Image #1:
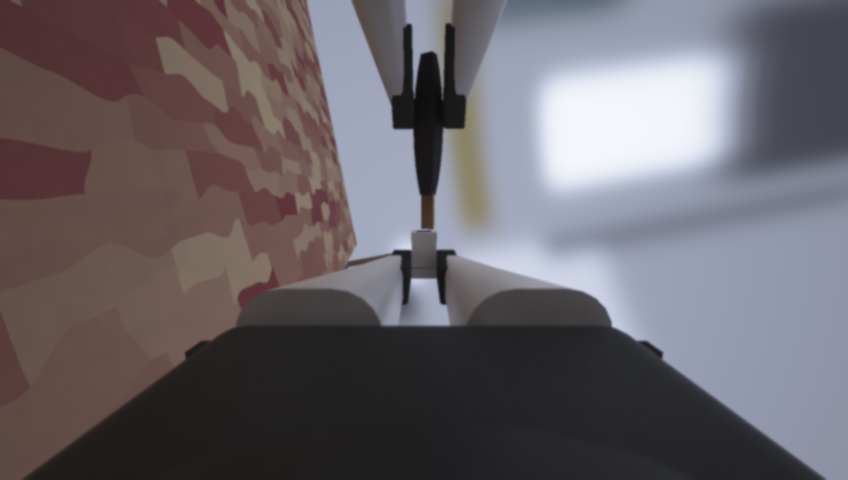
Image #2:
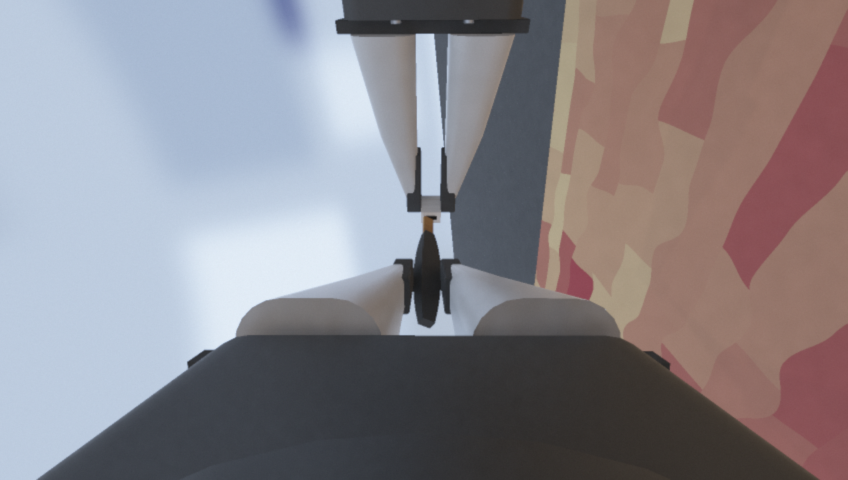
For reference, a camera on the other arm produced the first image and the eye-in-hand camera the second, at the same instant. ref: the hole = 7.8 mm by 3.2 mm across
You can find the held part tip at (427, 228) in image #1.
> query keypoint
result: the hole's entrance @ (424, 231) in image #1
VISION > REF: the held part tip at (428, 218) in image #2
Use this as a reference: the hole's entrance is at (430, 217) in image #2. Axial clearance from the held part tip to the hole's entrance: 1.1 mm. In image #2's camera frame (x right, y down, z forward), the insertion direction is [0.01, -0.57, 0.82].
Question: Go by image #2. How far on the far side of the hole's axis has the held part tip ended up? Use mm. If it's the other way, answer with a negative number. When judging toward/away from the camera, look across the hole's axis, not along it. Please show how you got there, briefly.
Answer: Image #2: leading end at (428, 218), hole at (430, 217)
Image #1: leading end at (427, 228), hole at (424, 231)
Let g be the gap along the axis, d the offset away from image #2's camera, and s the offset to the right in image #2
s ≈ -1.8 mm
In image #2 it looks 0.6 mm out along the axis: 0.52 g + 0.86 d + 0.01 s = 0.6
In image #1 it looks 1.1 mm out along the axis: 0.99 g + 0.17 d = 1.1
Solving: g = 1.1 mm, d = 0.1 mm
So: 0.1

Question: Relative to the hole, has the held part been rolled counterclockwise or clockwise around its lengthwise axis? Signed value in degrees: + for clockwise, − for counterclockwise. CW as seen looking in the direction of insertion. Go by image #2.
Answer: 32

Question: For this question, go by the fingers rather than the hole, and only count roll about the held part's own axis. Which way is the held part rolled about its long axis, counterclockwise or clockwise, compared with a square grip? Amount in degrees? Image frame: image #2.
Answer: clockwise, 31°

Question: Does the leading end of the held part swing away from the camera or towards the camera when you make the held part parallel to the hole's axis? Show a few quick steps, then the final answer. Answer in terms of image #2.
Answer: Leading end at (428, 218)
50 mm back along its center line: (427, 273)
If it were straight, that would be at (427, 269)
The difference has a component of 4.0 px away from the camera
At about 1.49 px/mm, that's 4.0 / 1.49 = 2.7 mm
Its tail end leans asin(2.7 / 50) = 3° that way, so its leading end points towards the camera
So: away
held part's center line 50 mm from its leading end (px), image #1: (428, 125)
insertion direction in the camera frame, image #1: [0.00, 0.98, 0.19]
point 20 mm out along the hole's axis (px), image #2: (431, 235)
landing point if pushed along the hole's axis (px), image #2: (428, 217)
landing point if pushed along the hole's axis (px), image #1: (427, 231)
